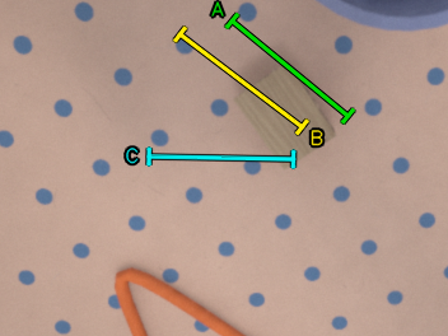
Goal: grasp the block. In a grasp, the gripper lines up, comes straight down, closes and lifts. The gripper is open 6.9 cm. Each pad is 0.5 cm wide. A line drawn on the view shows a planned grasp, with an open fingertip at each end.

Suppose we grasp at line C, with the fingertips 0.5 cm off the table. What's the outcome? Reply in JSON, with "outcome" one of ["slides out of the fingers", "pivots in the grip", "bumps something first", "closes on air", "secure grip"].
{"outcome": "bumps something first"}
